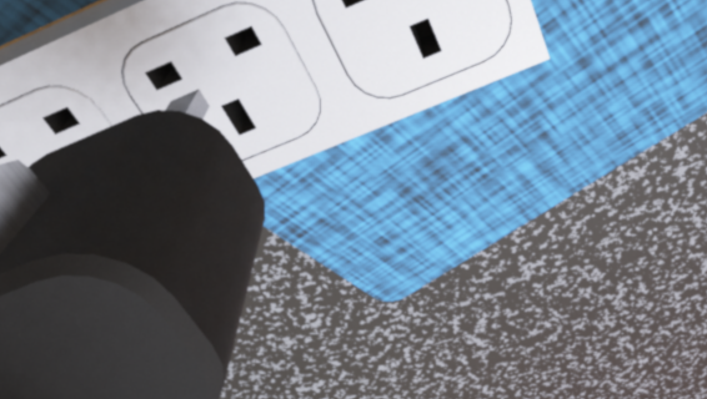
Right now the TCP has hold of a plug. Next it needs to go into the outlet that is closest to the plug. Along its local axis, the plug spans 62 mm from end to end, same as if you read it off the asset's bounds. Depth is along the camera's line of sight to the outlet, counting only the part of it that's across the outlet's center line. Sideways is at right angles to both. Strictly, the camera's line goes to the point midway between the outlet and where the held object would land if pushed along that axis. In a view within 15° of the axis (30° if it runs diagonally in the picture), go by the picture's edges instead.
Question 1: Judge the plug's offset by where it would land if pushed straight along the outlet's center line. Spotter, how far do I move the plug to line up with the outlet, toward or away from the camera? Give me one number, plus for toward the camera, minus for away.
+3.4 mm
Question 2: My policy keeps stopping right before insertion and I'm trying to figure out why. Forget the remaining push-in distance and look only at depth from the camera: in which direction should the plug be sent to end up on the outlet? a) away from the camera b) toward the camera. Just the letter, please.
b
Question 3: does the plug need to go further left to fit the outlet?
no
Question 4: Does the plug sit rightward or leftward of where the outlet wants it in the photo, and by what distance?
Leftward, 3.6 mm
